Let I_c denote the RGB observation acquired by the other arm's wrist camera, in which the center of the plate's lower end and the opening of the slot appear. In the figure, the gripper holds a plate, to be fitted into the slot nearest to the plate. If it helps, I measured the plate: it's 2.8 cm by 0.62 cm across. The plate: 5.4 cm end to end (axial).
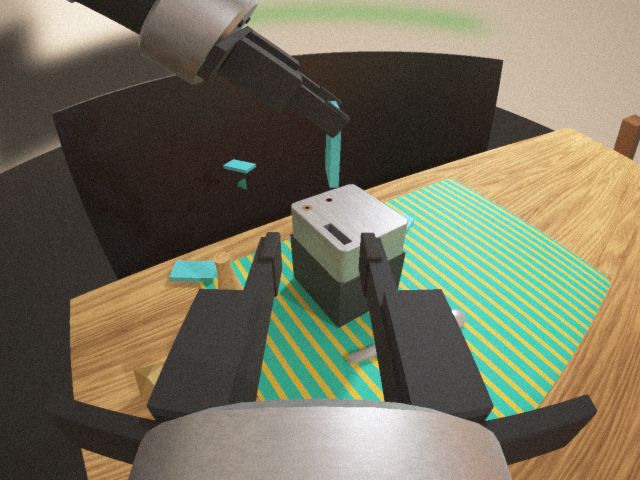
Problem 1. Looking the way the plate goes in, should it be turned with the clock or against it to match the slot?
Against it
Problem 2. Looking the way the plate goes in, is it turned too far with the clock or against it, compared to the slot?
With it
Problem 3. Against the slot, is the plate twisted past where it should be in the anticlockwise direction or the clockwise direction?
clockwise
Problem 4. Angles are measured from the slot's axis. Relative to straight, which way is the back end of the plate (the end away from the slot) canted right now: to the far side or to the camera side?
Camera side
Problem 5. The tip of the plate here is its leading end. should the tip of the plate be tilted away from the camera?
no
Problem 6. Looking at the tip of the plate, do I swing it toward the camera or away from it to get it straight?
Toward
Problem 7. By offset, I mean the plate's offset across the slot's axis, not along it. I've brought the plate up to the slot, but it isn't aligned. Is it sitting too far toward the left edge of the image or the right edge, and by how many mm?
The left edge, 4.9 mm
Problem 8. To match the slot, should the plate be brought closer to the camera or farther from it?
Closer
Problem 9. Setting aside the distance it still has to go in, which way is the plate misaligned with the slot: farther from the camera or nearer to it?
Farther
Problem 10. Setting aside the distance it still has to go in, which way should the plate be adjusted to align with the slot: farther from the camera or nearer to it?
Nearer
